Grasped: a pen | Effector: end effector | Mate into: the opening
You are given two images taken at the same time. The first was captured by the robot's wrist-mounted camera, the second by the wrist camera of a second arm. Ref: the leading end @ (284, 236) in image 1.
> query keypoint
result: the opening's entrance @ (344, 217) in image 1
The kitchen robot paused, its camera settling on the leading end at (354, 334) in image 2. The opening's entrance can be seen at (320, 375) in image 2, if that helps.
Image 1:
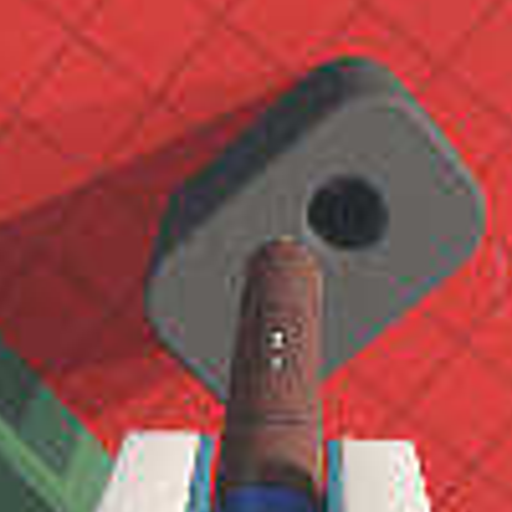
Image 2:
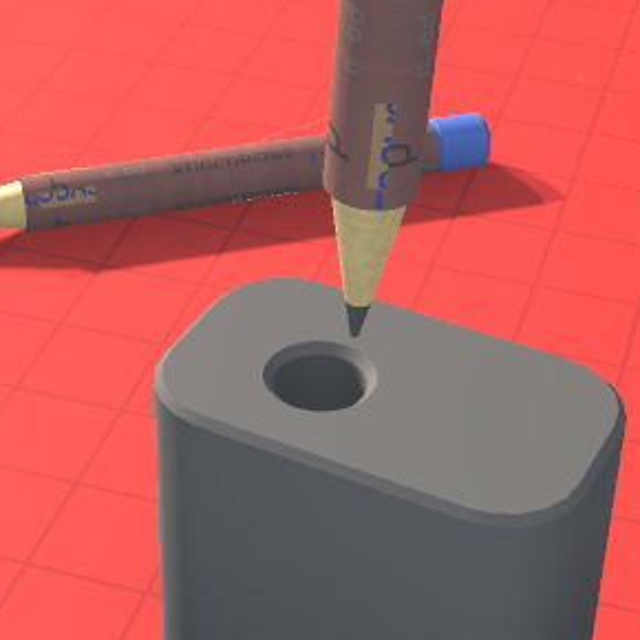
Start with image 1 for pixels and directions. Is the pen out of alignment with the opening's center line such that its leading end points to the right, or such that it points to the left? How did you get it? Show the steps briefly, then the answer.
Leading end at (284, 236)
50 mm back along its center line: (277, 349)
If it were straight, that would be at (293, 333)
The difference has a component of 15.9 px to the left
At about 8.48 px/mm, that's 15.9 / 8.48 = 1.9 mm
Its tail end leans asin(1.9 / 50) = 2° that way, so its leading end points to the right
=> Right
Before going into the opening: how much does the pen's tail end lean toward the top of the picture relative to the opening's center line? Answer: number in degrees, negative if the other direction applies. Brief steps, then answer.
Leading end at (284, 236)
50 mm back along its center line: (277, 349)
If it were straight, that would be at (293, 333)
The difference has a component of 16.3 px toward the bottom of the picture
At about 8.11 px/mm, that's 16.3 / 8.11 = 2.0 mm
Its tail end leans asin(2.0 / 50) = 2° that way, so its leading end points toward the top of the picture
=> -2
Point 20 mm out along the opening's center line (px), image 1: (352, 247)
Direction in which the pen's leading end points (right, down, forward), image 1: [0.01, -0.32, 0.95]
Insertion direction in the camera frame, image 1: [-0.03, -0.28, 0.96]
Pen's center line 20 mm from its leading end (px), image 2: (370, 185)
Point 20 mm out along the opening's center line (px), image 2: (324, 236)
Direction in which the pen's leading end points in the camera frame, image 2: [-0.05, 0.80, 0.60]
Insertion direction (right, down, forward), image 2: [0.00, 0.82, 0.58]
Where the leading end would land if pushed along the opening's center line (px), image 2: (350, 422)
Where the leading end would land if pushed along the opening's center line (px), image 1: (282, 217)
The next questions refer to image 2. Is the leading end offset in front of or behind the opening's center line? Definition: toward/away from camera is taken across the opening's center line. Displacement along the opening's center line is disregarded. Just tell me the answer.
In front
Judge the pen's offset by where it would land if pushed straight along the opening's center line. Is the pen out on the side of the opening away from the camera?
No
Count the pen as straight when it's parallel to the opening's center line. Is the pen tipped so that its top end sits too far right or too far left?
right
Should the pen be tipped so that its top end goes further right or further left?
left
